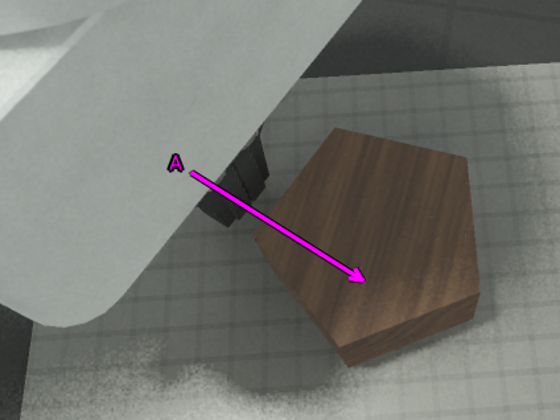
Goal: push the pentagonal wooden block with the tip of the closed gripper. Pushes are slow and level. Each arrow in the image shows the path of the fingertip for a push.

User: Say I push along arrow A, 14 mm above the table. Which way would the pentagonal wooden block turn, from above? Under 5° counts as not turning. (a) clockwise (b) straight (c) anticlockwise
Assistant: c

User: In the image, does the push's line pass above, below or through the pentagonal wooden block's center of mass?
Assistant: Below it

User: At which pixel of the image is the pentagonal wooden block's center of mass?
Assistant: (377, 245)

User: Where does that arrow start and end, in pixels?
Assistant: From (192, 173) to (361, 279)
